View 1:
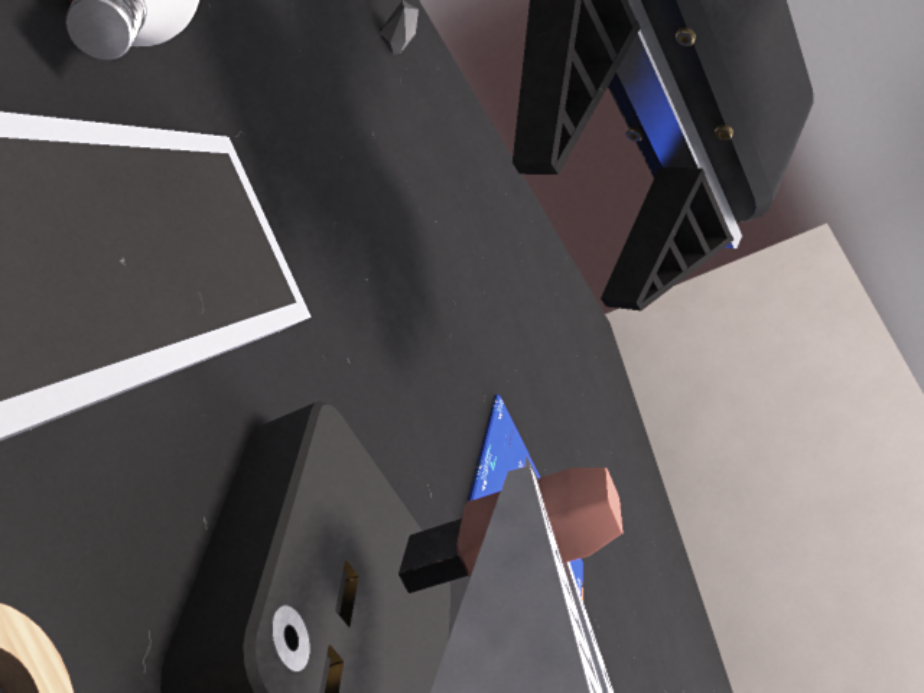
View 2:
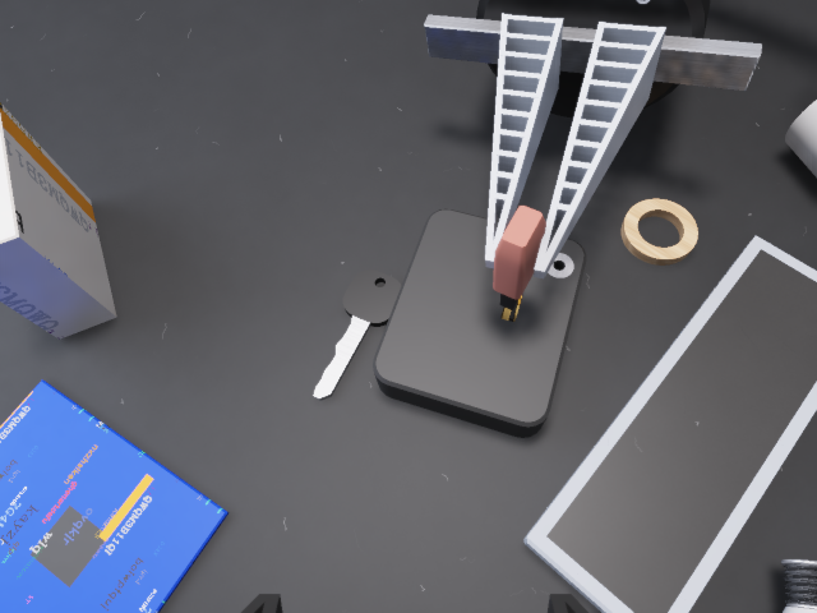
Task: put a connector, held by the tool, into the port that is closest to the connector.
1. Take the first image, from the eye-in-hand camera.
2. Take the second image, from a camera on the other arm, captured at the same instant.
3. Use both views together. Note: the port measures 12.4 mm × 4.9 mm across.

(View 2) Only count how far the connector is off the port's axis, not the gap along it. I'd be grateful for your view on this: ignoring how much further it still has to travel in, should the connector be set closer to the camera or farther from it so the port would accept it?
farther
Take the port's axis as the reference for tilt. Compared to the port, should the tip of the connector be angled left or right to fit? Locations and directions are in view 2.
Left.
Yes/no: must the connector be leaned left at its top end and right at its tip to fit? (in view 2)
no
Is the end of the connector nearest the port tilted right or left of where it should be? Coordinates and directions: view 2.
right
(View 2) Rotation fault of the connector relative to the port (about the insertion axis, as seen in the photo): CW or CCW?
CW
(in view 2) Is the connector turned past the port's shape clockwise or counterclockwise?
clockwise
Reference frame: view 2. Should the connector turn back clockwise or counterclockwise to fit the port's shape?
counterclockwise
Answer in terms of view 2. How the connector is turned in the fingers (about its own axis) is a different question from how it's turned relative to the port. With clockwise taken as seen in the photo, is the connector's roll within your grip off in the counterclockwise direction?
No
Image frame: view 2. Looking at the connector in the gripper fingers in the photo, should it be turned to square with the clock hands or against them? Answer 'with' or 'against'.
against
